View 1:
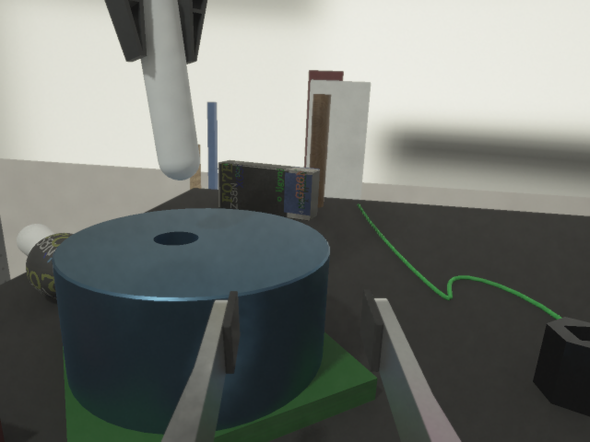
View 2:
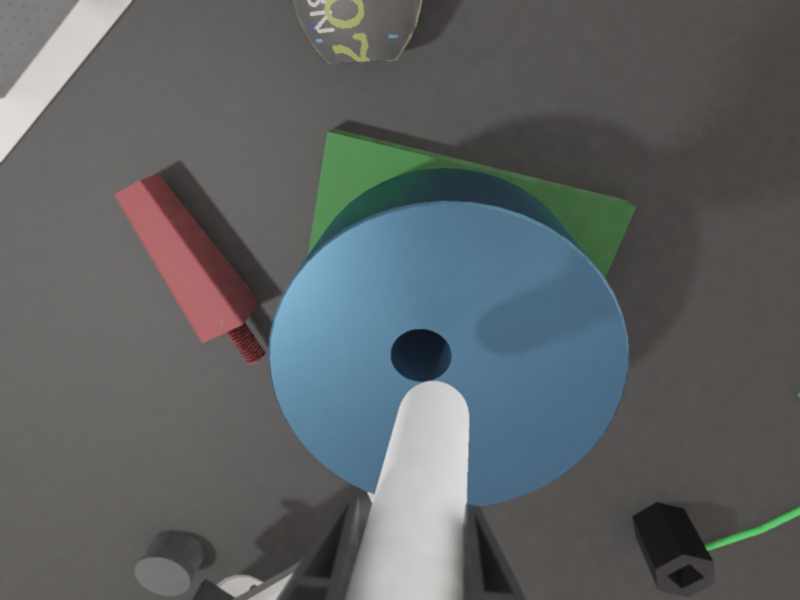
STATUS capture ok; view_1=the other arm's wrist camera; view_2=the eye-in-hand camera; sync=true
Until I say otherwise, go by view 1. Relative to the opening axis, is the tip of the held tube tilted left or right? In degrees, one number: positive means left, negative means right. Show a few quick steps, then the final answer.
Tip at (182, 179)
50 mm back along its center line: (164, 66)
If it were straight, that would be at (178, 65)
The difference has a component of 13.9 px left
At about 2.41 px/mm, that's 13.9 / 2.41 = 5.8 mm
Its tail end leans asin(5.8 / 50) = 7° that way, so its tip points right
Answer: -7
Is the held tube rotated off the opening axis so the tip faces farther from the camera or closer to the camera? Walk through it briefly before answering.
If it were straight, the held tube would be seen about 80° from end-on
It's seen about 83° from end-on
Its tail end leans 83 - 80 = 3° farther from the camera, so its tip points closer to the camera
Answer: closer
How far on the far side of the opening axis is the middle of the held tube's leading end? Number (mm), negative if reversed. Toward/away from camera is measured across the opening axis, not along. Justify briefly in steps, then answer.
View 1: tip at (182, 179), opening at (176, 238)
View 2: tip at (436, 399), opening at (420, 355)
Let g be the gap along the axis, d the offset away from view 1's camera, and s the offset to the right in view 1
s ≈ 3.7 mm
In view 1 it looks 27.1 mm out along the axis: 0.95 g + 0.31 d = 27.1
In view 2 it looks 12.0 mm out along the axis: 0.51 g - 0.78 d + 0.36 s = 12.0
Solving: g = 27.2 mm, d = 4.1 mm
Answer: +4.1
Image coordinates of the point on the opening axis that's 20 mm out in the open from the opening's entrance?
(174, 196)
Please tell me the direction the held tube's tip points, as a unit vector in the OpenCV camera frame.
[0.08, 0.96, 0.26]
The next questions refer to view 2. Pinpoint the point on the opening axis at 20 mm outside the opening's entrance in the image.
(418, 390)
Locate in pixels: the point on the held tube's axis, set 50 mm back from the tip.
(416, 529)
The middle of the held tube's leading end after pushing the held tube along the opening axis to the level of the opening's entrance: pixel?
(436, 351)
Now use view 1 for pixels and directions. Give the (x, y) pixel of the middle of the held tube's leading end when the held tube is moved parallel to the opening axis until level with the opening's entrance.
(184, 235)
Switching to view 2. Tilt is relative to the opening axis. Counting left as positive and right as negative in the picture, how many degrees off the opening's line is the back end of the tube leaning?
5°
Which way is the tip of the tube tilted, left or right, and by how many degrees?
Right, 5 degrees
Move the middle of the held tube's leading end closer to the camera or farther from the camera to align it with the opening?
farther
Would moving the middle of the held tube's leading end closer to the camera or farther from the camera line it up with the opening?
farther
